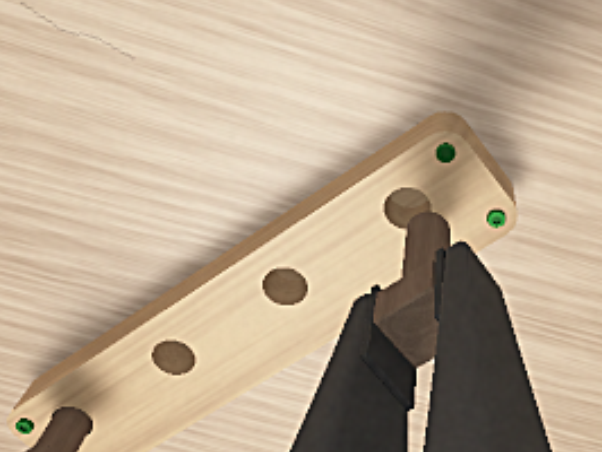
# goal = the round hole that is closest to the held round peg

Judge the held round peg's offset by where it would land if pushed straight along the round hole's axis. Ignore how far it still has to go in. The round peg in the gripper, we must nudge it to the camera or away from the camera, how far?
To the camera, 2.3 mm.

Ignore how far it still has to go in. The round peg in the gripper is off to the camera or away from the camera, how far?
Away from the camera, 2.3 mm.

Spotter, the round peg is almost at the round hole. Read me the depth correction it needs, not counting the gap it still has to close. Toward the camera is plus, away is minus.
+2.3 mm

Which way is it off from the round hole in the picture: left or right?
Right

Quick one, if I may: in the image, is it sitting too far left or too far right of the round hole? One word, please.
right

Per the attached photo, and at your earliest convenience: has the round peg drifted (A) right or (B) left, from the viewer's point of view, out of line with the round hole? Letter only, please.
A
